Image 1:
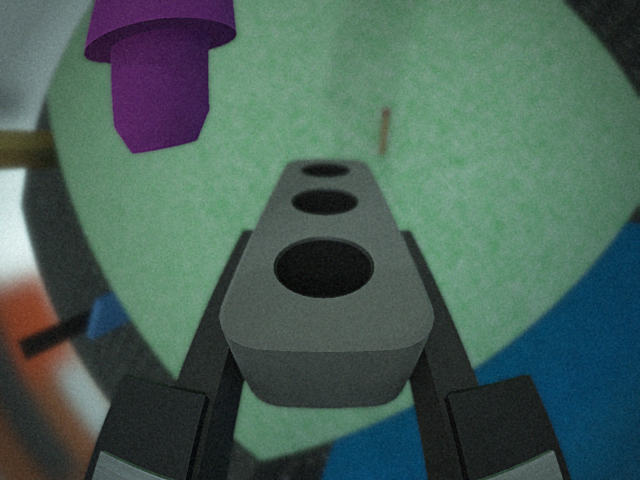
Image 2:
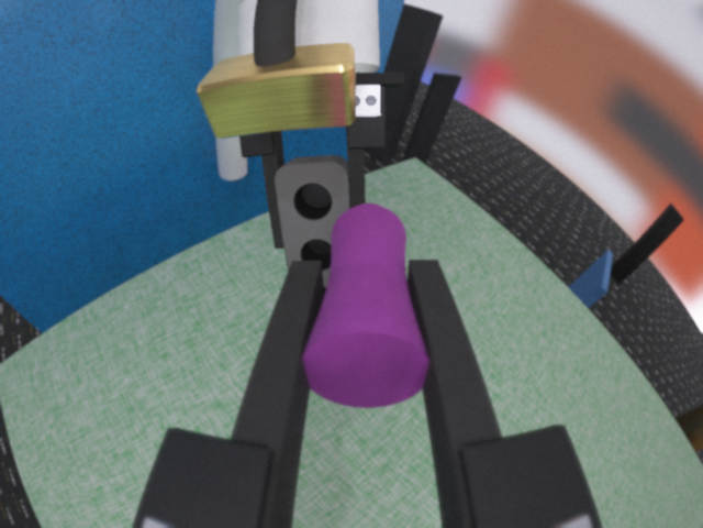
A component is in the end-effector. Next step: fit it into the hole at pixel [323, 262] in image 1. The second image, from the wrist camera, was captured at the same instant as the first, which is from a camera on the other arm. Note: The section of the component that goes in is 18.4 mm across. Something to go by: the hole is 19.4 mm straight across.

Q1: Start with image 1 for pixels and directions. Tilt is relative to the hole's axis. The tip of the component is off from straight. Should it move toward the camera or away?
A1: away
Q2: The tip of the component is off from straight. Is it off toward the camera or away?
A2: toward
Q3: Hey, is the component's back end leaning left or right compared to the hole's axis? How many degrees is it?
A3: 2 deg right
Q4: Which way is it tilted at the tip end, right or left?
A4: left
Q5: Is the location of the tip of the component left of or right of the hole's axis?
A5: left
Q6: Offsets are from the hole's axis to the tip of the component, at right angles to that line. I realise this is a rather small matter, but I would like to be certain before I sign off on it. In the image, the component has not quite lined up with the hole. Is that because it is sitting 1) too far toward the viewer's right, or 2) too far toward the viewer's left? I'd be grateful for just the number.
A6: 2
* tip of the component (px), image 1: (164,145)
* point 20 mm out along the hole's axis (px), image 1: (323,166)
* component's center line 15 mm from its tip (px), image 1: (159,66)
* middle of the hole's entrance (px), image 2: (312,202)
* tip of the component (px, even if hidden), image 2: (369,218)
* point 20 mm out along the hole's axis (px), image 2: (305,215)
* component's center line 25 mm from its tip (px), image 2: (368,247)
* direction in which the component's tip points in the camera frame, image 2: [0.03, -0.55, 0.84]
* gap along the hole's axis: 26 mm
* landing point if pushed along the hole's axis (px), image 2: (368,200)
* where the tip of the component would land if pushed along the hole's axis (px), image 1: (192,260)
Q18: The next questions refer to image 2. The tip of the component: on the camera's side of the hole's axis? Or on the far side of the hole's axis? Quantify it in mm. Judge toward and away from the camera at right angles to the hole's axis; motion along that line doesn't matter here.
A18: 9 mm to the camera's side
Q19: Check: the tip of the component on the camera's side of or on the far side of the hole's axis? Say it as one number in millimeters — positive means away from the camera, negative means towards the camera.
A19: -9
